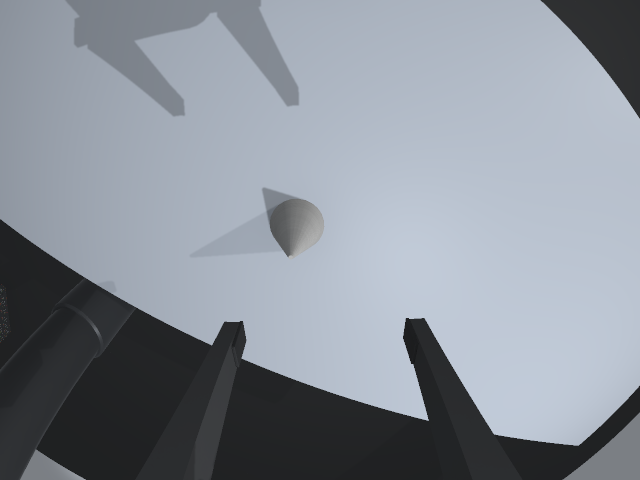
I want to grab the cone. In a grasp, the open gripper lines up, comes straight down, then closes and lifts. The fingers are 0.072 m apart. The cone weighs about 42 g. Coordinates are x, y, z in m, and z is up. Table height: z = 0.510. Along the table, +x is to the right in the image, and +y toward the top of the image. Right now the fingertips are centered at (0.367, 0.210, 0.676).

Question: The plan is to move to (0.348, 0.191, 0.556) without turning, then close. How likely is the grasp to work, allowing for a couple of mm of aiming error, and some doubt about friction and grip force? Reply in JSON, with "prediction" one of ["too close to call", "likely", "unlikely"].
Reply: {"prediction": "too close to call"}

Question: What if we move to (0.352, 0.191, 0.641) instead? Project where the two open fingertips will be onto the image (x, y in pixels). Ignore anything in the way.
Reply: (234, 318) and (359, 318)

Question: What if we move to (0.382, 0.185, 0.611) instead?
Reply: (290, 299) and (399, 296)
